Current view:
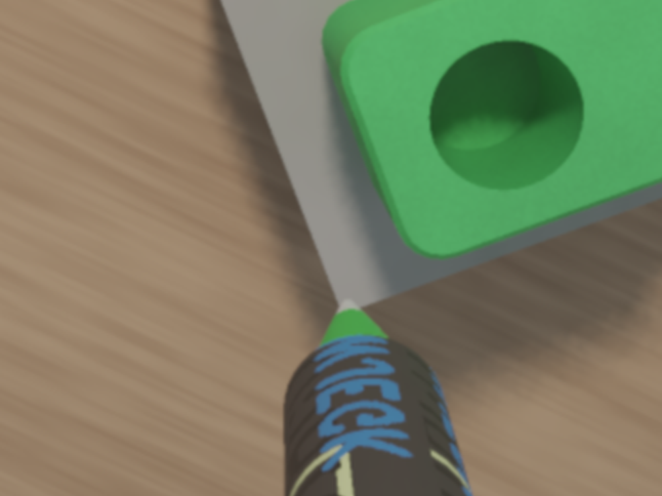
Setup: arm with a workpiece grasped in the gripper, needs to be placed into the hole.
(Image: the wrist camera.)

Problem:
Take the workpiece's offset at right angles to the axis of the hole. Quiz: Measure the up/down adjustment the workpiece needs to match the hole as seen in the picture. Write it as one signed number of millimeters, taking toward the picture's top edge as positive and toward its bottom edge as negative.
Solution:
+20.5 mm
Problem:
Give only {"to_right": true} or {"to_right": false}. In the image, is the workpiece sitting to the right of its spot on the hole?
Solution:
{"to_right": false}
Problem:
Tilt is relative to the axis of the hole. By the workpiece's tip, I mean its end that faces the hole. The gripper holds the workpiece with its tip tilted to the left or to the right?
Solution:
The tip is tilted to the right.
